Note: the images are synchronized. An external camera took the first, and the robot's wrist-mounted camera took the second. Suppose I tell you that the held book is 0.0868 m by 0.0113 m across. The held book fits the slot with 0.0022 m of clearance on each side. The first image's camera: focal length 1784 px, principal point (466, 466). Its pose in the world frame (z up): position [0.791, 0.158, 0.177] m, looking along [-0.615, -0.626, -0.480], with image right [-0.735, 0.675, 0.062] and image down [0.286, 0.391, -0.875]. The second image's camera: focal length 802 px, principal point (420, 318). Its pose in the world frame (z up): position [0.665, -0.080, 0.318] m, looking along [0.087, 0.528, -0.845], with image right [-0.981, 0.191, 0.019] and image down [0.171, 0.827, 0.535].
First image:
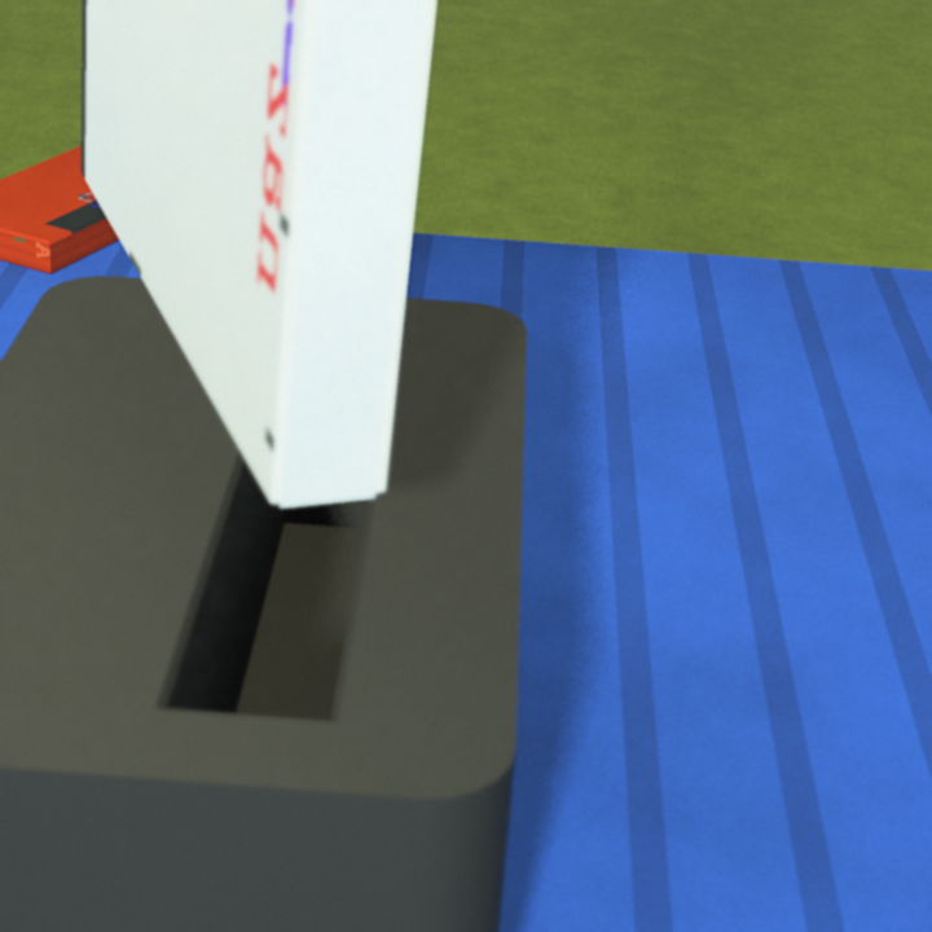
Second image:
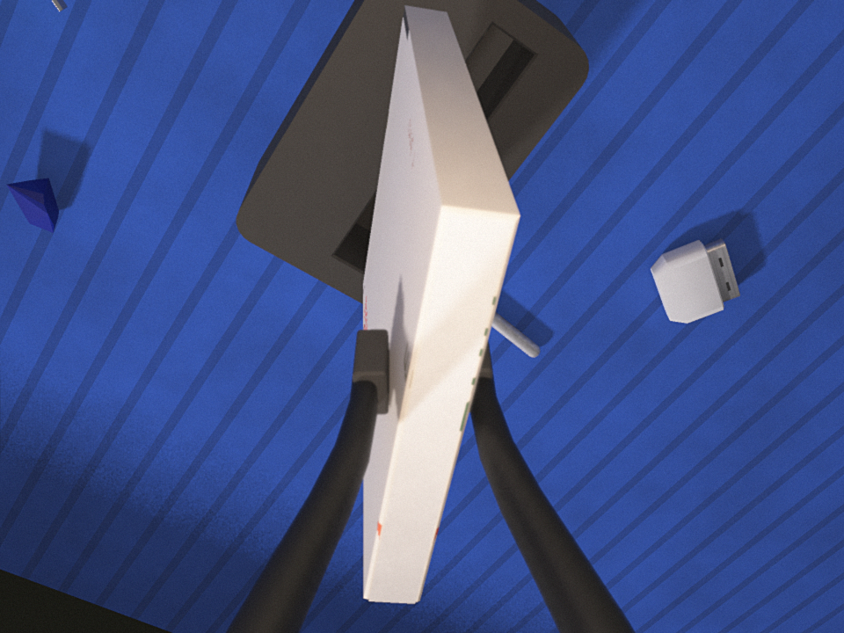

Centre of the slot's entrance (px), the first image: (305, 477)
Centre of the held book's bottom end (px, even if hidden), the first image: (208, 310)
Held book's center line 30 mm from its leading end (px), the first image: (220, 51)
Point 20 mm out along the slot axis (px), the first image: (308, 322)
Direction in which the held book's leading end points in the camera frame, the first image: [-0.11, 0.87, 0.48]
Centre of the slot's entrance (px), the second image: (427, 162)
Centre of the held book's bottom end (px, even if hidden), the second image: (400, 160)
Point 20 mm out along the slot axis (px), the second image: (429, 187)
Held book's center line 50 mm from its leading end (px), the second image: (409, 241)
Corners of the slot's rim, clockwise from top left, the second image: (492, 24), (535, 55), (372, 277), (333, 255)
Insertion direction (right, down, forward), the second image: [-0.02, -0.53, 0.84]
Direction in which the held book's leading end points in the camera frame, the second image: [-0.06, -0.56, 0.83]
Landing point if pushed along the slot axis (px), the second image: (401, 137)
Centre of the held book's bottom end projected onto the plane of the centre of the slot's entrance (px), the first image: (209, 461)
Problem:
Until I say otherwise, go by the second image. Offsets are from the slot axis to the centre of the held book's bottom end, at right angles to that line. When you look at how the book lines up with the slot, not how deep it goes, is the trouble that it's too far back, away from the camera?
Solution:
No
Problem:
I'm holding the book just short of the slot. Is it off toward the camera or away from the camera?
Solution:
It's off toward the camera.
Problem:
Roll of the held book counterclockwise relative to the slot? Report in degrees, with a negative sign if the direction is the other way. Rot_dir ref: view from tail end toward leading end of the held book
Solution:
24
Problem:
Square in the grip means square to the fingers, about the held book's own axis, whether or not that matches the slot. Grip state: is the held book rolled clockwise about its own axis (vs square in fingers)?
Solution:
Yes
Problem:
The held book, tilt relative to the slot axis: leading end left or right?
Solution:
Left
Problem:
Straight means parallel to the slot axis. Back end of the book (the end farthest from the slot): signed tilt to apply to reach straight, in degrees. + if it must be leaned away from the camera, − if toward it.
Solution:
-2°
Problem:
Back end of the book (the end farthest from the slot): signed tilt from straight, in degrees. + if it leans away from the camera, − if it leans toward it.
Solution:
2°
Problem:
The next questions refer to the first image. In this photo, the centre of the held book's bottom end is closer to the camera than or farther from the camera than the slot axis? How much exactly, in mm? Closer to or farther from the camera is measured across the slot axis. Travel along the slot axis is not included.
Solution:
Farther, 3.8 mm
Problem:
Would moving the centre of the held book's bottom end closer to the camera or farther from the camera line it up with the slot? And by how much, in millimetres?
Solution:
Closer, 3.8 mm
